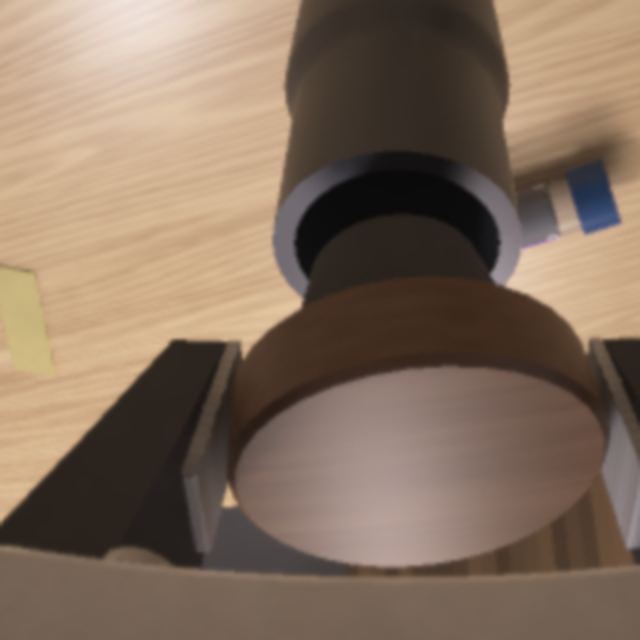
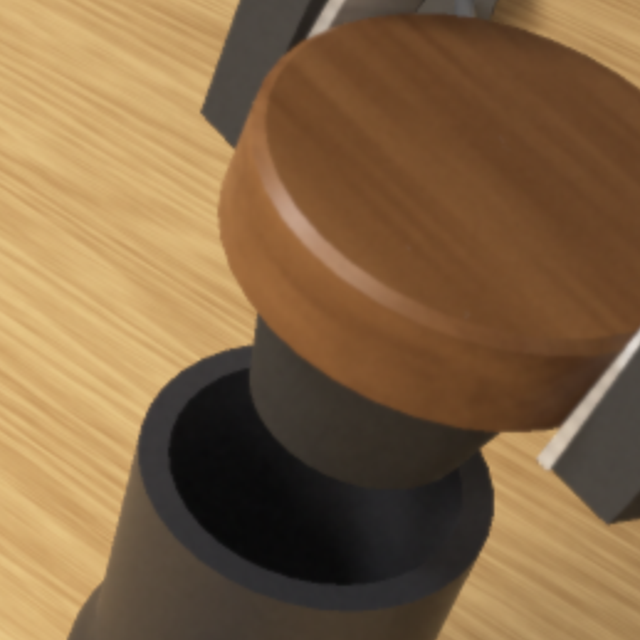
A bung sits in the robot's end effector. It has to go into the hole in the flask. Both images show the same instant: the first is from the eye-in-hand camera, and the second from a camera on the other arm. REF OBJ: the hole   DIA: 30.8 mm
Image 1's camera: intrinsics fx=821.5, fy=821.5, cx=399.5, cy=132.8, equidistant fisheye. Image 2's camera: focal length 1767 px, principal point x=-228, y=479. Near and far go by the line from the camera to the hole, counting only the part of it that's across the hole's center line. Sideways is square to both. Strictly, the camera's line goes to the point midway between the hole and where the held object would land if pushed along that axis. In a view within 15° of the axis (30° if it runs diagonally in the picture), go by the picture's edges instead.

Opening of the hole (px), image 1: x=397, y=250
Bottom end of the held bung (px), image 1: x=396, y=280
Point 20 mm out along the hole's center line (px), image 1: x=397, y=356
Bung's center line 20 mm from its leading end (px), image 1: x=410, y=394
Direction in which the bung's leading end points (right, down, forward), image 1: [-0.09, -0.55, 0.83]
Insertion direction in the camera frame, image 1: [0.00, -0.59, 0.80]
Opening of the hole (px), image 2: x=314, y=468
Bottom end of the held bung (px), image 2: x=361, y=397
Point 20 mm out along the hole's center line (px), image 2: x=362, y=337
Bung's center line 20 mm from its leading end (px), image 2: x=436, y=264
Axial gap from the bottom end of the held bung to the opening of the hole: 9 mm
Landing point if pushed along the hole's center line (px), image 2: x=338, y=457
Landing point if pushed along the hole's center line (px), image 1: x=396, y=233
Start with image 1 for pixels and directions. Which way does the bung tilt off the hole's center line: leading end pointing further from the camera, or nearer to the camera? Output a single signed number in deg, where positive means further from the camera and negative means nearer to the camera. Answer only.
3
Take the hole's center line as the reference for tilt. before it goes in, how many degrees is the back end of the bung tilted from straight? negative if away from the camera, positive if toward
+3°
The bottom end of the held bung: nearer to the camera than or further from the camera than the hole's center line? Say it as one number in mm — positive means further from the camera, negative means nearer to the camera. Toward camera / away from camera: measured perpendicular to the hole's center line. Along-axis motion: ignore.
-3
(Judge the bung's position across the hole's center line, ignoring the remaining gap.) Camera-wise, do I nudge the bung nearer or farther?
farther
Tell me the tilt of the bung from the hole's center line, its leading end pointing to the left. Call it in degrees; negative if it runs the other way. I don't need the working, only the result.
5
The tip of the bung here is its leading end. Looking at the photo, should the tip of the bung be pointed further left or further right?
It should be pointed further right.
